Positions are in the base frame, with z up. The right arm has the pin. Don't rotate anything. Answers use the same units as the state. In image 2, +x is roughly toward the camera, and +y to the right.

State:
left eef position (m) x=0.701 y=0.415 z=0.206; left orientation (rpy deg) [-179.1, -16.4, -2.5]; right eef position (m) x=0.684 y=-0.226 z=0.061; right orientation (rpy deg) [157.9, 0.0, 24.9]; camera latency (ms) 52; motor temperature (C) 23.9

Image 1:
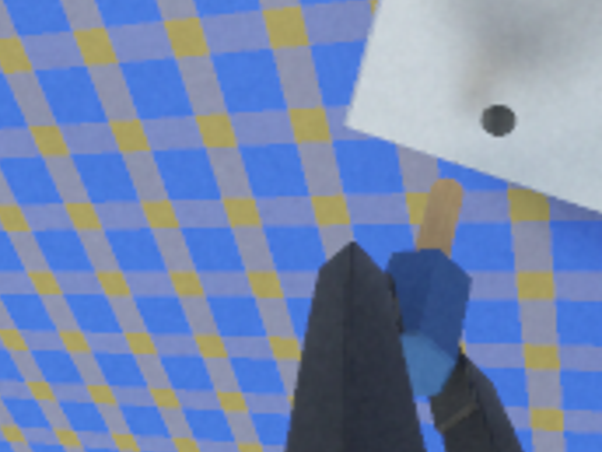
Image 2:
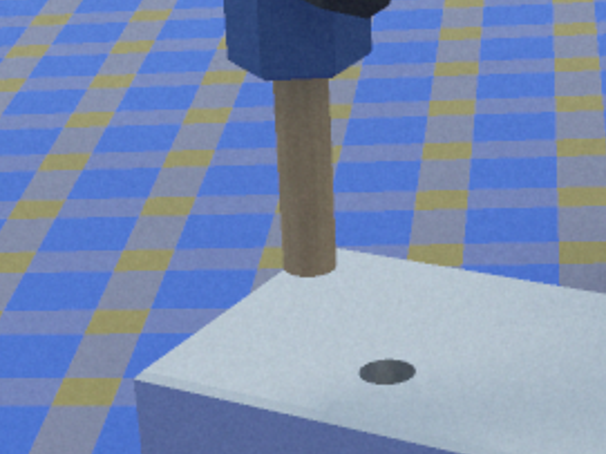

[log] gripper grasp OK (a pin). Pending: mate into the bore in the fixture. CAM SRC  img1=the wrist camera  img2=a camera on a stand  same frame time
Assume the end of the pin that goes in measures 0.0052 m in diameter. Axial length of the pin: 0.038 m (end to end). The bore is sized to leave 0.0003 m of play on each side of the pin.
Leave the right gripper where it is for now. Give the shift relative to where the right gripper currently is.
x=0.000 y=0.000 z=0.000
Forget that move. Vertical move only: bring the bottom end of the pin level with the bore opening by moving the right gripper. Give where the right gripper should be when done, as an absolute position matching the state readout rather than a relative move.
x=0.684 y=-0.226 z=0.047
